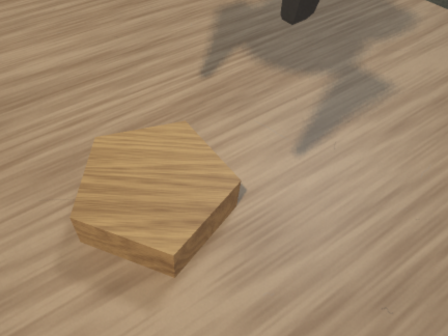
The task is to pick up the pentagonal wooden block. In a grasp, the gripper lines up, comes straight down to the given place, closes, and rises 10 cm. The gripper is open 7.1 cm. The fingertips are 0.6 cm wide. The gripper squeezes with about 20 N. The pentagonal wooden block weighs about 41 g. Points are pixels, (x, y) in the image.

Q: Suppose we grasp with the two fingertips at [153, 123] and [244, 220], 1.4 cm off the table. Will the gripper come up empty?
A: No.
